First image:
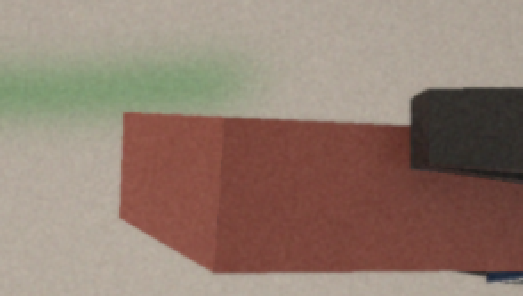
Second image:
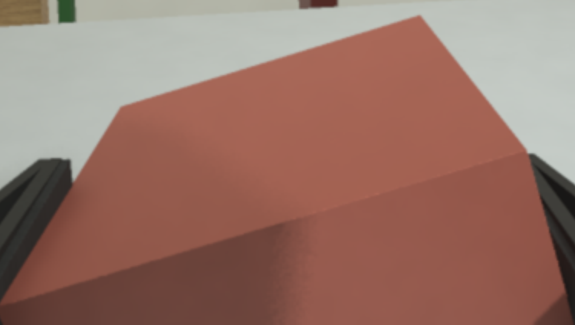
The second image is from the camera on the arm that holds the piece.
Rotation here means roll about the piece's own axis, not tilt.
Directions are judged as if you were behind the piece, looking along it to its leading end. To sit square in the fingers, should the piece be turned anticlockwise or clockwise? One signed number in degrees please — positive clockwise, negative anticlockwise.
17
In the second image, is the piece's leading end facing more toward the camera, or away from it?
away
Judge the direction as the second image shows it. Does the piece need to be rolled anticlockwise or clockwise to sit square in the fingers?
clockwise
